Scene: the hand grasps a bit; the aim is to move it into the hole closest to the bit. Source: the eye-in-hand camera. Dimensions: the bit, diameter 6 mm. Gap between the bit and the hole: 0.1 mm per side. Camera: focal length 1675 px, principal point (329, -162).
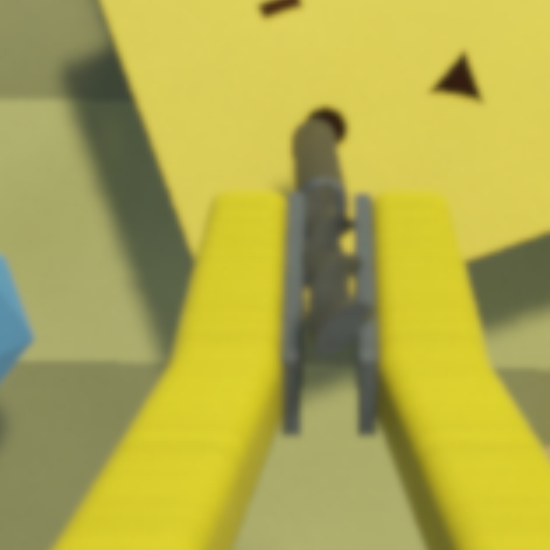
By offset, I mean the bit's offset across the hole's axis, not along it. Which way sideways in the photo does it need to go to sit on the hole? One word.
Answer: right
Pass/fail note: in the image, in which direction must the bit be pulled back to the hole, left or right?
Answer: Right
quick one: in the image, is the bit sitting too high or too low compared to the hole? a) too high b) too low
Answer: a
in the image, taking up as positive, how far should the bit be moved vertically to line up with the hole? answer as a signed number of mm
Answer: -1 mm
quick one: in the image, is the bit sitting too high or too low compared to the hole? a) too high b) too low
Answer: a
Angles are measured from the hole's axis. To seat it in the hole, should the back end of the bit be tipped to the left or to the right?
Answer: left
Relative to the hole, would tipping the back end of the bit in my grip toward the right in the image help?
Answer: No
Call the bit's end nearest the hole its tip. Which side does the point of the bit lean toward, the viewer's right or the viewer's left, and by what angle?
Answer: The viewer's left, 2°
